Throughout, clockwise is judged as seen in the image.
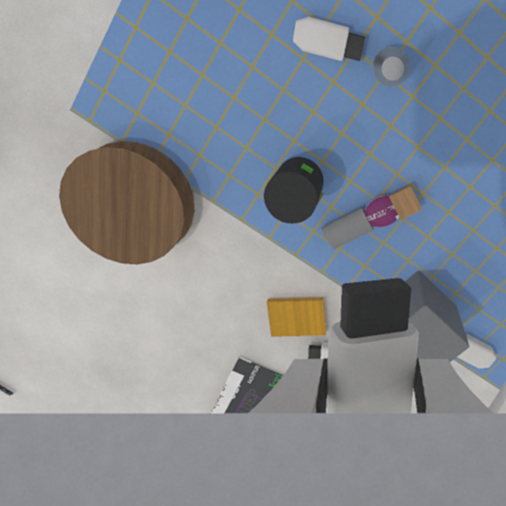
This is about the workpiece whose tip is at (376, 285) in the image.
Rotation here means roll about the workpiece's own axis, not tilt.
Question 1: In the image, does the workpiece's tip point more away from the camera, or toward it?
toward
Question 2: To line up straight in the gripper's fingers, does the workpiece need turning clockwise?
yes
